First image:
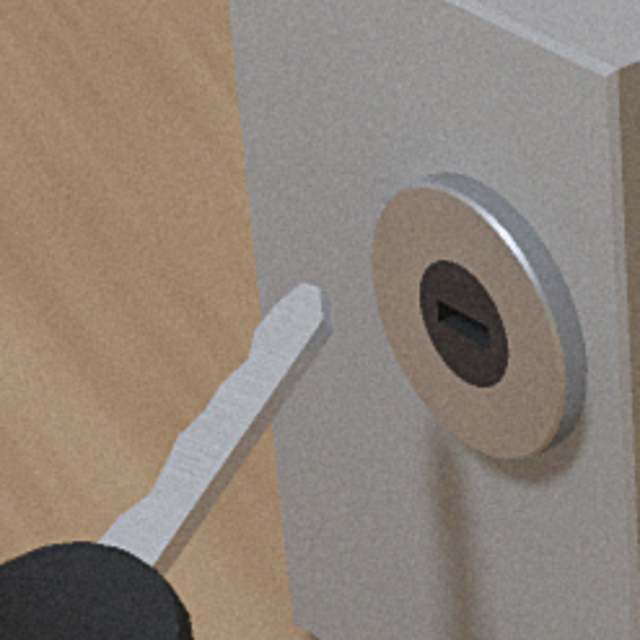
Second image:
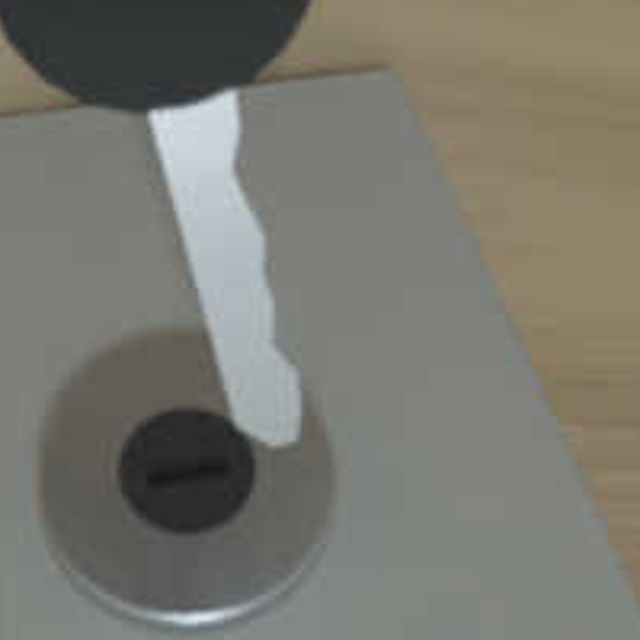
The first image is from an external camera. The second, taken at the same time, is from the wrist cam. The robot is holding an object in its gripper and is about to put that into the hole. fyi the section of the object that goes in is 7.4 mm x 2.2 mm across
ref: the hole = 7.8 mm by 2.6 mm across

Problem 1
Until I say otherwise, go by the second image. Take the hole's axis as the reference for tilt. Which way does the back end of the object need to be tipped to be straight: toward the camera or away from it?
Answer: The back end needs to be tipped toward the camera.
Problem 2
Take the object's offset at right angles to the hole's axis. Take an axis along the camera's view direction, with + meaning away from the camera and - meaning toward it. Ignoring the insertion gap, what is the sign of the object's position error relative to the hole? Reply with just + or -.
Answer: -
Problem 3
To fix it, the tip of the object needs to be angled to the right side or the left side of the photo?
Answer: It needs to be angled to the left side.
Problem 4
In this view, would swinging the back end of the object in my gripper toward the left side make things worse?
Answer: Yes
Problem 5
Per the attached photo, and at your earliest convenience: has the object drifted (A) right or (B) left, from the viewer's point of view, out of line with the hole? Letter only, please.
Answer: A
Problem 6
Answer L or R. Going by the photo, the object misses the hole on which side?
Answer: R
